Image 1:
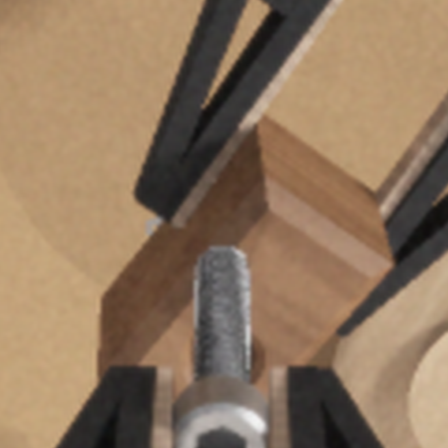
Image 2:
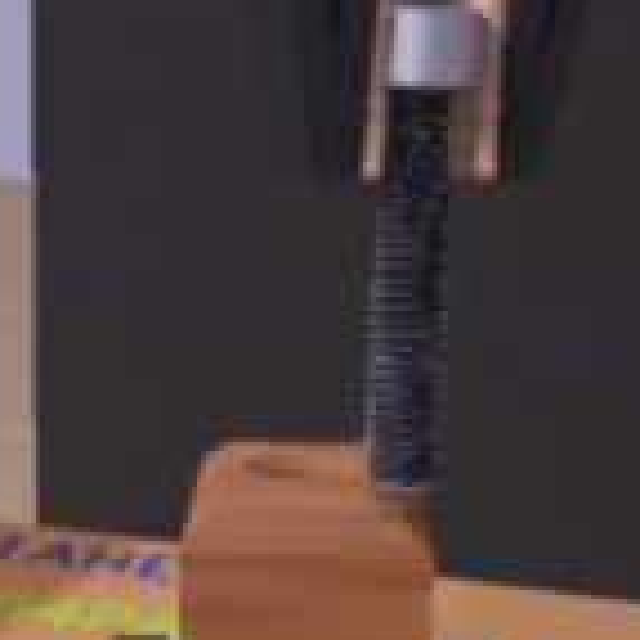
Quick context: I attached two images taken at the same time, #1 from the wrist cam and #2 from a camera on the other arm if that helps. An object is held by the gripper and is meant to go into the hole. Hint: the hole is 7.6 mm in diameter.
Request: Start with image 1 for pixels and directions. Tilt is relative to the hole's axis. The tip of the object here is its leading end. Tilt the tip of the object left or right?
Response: Left

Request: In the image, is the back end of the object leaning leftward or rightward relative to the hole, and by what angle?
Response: Leftward, 2°

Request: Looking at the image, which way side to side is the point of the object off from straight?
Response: Right

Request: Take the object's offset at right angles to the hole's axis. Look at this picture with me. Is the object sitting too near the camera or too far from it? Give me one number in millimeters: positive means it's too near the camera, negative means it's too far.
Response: +12.3 mm
